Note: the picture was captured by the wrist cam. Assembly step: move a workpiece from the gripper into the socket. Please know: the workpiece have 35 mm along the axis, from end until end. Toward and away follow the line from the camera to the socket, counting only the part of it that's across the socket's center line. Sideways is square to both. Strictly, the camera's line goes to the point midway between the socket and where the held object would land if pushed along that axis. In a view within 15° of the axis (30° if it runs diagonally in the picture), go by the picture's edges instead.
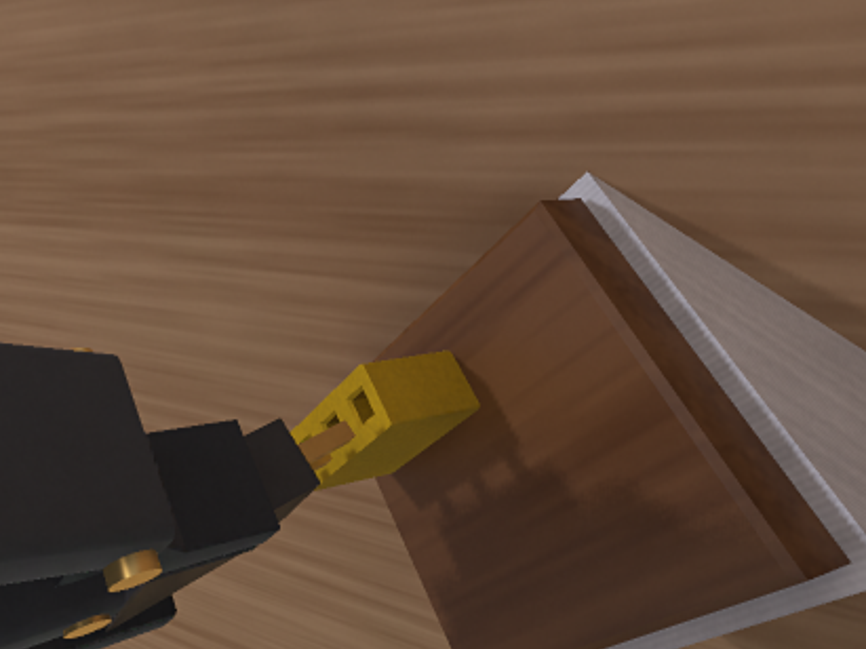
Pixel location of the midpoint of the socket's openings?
(333, 431)
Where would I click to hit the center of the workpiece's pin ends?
(324, 454)
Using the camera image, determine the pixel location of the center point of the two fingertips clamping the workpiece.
(195, 532)
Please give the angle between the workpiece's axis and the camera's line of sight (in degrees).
59°
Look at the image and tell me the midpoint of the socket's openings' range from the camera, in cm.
13.0 cm
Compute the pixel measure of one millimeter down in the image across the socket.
7.4
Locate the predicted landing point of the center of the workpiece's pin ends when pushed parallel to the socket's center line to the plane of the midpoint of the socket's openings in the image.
(345, 449)
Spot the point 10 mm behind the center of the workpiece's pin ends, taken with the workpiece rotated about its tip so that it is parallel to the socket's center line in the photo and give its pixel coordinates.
(264, 466)
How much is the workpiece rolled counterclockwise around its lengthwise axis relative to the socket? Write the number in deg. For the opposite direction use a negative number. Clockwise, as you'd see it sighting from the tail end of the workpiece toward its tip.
+1
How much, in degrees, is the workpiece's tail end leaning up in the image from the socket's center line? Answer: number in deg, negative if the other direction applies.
-13
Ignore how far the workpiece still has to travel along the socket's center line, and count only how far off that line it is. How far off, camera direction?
1.7 mm too close to the camera.
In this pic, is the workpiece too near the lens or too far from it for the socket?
Too near
